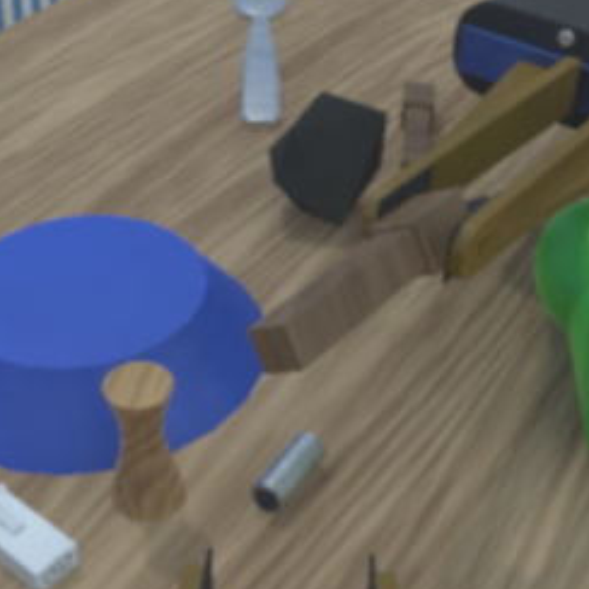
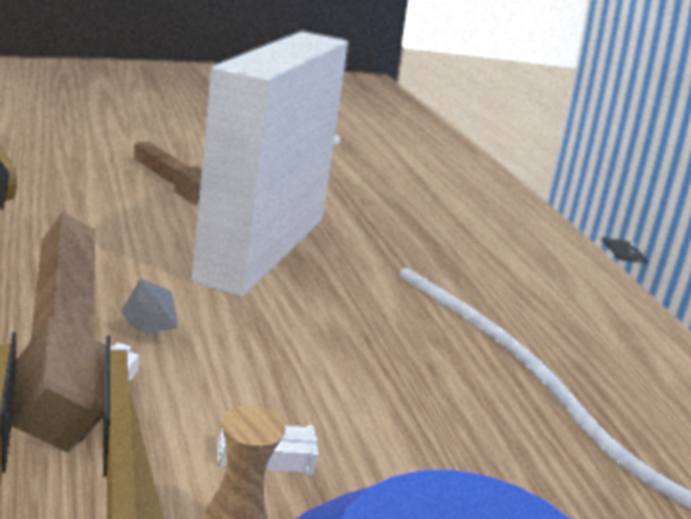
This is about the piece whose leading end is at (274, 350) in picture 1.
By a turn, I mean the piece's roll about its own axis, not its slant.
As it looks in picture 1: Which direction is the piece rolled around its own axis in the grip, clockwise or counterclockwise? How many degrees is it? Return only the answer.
31° counterclockwise
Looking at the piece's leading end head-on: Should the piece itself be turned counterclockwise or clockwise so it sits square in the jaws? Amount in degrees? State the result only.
31° clockwise
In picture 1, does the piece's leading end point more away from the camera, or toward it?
toward
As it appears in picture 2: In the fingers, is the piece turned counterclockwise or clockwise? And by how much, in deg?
31° clockwise
